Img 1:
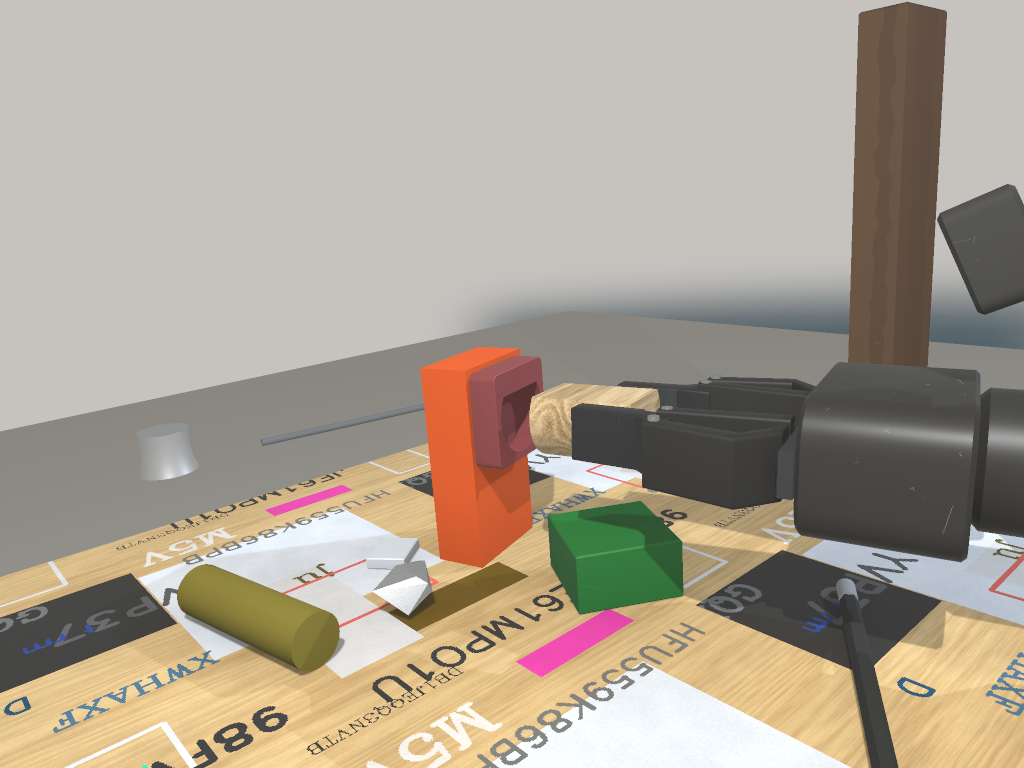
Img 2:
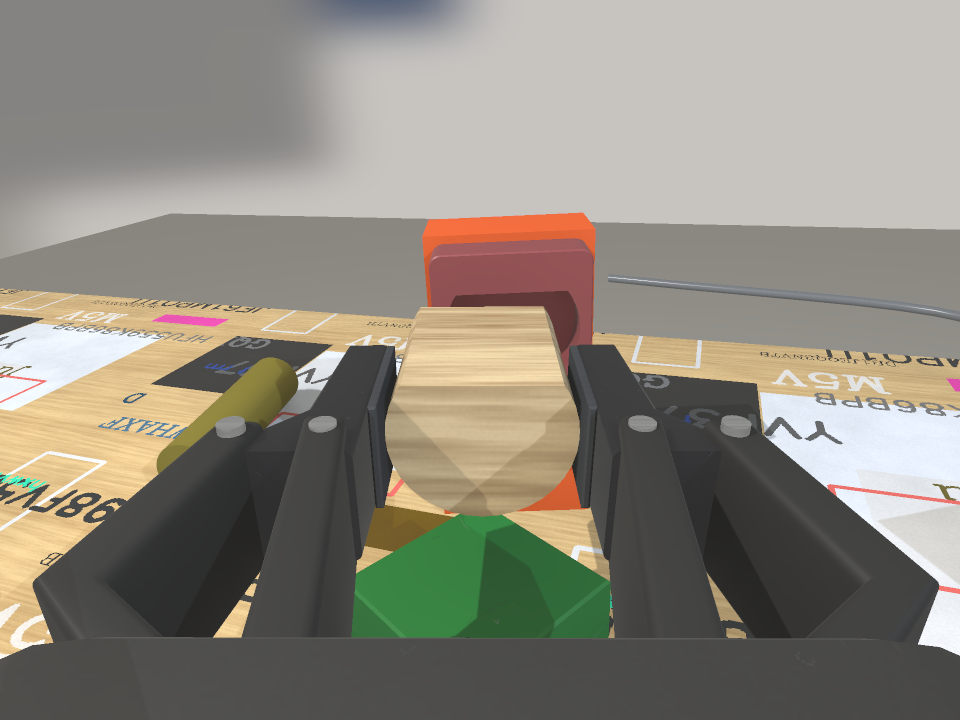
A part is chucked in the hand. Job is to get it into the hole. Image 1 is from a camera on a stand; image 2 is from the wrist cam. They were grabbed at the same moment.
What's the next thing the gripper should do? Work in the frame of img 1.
Turn the part 2° counterclockwise, as seen from its rear end. Shift the part 0.6 mm toward the bottom of the picture and 9.4 mm to the far side. Then guide it straight in.
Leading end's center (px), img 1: [549, 412]
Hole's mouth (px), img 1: [522, 411]
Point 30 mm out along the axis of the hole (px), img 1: [577, 416]
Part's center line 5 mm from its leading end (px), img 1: [559, 413]
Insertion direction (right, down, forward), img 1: [-0.86, -0.06, 0.51]
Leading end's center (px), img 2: [482, 346]
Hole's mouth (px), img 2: [512, 330]
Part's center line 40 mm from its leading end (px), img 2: [482, 419]
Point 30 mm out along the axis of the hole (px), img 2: [517, 372]
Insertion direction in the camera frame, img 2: [0.01, -0.40, 0.92]
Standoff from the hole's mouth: 20.0 mm
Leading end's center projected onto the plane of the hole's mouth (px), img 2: [482, 320]
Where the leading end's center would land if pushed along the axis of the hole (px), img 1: [512, 409]
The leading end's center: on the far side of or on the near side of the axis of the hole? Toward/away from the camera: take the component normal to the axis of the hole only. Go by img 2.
Near side
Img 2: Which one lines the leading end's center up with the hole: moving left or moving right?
Right
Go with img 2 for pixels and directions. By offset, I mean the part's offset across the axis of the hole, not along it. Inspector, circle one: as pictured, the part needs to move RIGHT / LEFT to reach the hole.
Right
